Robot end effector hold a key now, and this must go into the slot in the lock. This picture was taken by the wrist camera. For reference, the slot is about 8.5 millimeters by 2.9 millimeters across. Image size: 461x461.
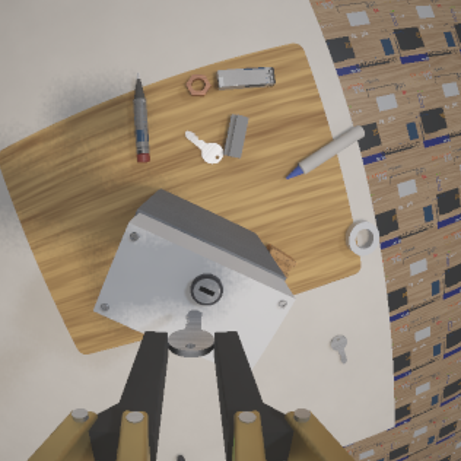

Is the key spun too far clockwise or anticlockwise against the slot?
anticlockwise

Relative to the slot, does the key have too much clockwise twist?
No.

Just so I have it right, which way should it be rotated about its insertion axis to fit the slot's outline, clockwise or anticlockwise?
Clockwise

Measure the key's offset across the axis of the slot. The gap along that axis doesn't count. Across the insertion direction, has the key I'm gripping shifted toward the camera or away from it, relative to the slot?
It has shifted away from the camera.

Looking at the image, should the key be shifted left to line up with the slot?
No

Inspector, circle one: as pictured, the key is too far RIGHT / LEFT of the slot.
Left

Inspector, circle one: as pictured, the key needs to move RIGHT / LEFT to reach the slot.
Right
